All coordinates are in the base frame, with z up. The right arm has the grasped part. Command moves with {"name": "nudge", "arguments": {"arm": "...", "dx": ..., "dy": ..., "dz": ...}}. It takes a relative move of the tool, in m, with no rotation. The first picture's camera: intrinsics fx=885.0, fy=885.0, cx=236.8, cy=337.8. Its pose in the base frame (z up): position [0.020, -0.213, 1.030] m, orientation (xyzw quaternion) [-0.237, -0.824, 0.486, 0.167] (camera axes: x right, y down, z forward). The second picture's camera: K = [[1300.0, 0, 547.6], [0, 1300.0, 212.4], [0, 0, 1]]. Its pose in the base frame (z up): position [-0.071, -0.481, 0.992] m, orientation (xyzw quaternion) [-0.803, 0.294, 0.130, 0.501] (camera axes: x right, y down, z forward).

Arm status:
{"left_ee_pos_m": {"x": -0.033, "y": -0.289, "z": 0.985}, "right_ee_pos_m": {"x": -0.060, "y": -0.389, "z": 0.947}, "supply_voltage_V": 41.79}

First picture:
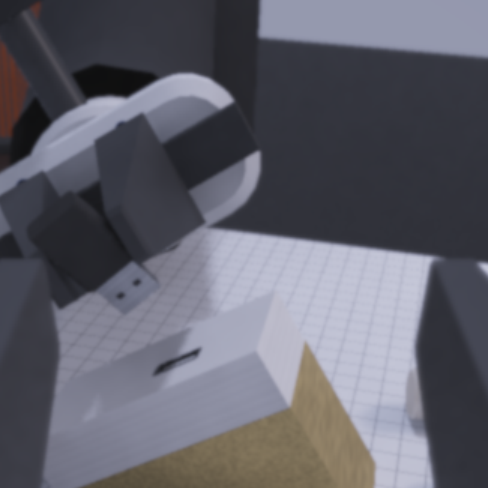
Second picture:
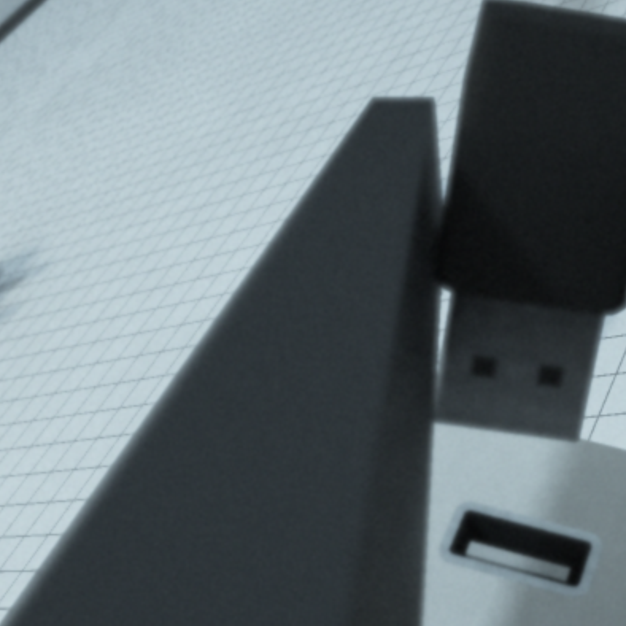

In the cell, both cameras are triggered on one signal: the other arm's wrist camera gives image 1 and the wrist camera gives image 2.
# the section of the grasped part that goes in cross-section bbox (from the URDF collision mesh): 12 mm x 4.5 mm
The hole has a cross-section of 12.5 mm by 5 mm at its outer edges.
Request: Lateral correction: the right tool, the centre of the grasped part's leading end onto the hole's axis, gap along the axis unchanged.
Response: {"name": "nudge", "arguments": {"arm": "right", "dx": 0.001, "dy": 0.000, "dz": 0.000}}
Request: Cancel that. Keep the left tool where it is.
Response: {"name": "nudge", "arguments": {"arm": "left", "dx": 0.000, "dy": 0.000, "dz": 0.000}}
